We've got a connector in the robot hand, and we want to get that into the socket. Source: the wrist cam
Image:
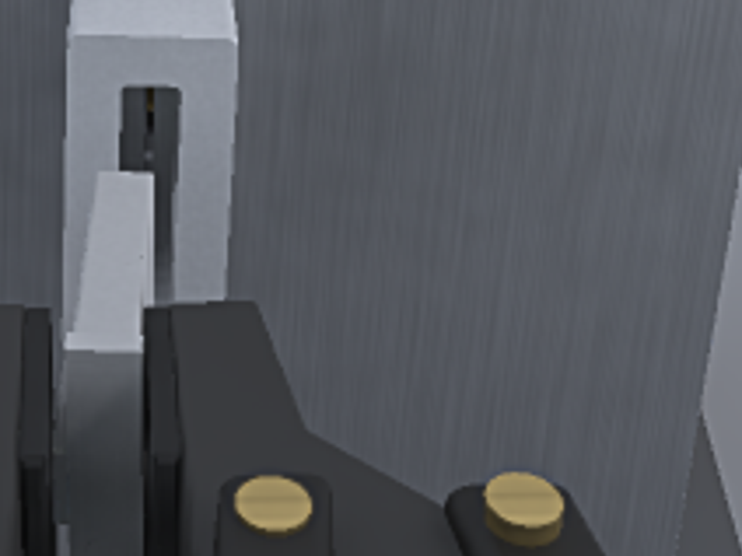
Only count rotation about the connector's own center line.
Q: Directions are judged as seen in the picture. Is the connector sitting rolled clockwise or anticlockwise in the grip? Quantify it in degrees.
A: 0.0°
